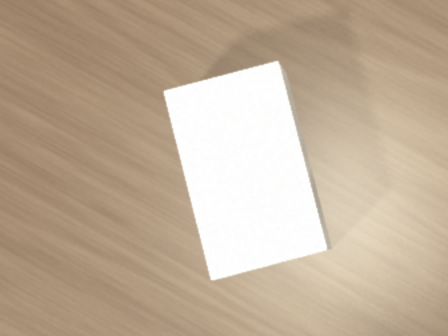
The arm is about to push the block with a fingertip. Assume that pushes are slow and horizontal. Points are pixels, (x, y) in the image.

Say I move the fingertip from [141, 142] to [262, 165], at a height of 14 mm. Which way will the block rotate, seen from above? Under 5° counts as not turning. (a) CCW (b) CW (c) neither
b
